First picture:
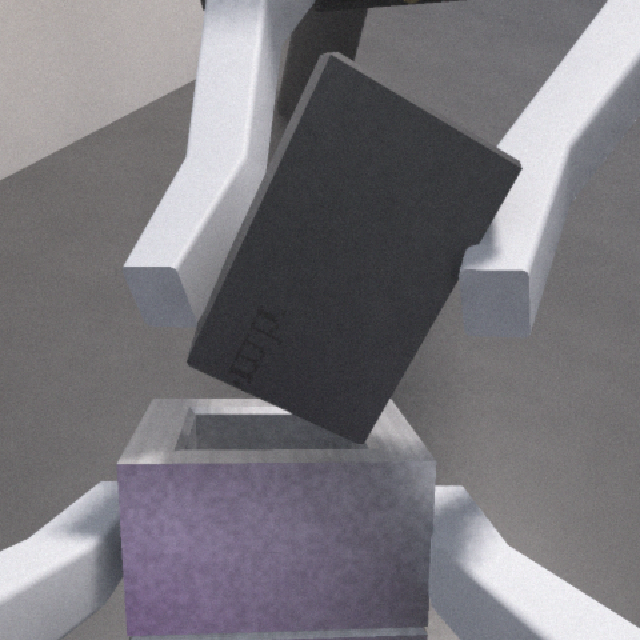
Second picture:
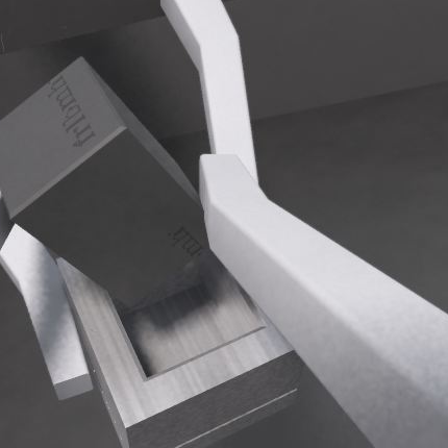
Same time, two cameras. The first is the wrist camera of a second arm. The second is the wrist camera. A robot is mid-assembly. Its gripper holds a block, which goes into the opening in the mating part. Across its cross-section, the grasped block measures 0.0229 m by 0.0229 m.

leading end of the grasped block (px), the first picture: [276, 375]
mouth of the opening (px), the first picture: [276, 425]
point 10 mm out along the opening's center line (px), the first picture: [276, 356]
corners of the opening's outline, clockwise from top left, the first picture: [195, 407], [352, 407], [371, 447], [182, 448]
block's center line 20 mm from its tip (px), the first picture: [349, 234]
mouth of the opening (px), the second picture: [177, 298]
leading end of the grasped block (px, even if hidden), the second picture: [156, 233]
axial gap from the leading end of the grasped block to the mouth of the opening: 9.1 mm
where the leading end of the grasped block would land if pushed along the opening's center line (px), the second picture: [157, 257]
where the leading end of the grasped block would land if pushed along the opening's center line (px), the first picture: [276, 444]
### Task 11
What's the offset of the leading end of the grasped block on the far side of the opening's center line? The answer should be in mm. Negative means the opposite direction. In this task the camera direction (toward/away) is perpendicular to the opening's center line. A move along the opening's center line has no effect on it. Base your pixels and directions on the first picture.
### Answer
-10.5
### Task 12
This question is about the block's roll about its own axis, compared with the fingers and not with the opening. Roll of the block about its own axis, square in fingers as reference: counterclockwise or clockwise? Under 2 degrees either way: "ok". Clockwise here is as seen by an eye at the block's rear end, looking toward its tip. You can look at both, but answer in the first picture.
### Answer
counterclockwise
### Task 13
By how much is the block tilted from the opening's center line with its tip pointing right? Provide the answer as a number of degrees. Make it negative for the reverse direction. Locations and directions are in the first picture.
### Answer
-26
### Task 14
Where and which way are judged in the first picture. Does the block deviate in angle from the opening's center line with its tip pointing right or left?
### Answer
left
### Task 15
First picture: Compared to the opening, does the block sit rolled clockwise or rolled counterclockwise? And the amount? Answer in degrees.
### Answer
1 degree counterclockwise
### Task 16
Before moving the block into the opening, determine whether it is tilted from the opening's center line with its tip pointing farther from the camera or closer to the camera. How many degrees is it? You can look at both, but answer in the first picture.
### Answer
9 degrees farther
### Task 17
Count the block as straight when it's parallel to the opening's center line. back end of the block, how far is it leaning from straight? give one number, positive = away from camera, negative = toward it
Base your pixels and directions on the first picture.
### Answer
-9°
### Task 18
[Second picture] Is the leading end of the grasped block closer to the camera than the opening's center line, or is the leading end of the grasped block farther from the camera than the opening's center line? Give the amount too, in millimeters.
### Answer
9.8 mm farther
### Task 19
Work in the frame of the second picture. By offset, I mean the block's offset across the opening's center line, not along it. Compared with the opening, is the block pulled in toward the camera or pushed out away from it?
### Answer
Pushed out
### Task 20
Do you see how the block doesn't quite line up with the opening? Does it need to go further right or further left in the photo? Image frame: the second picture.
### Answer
It needs to go further right.
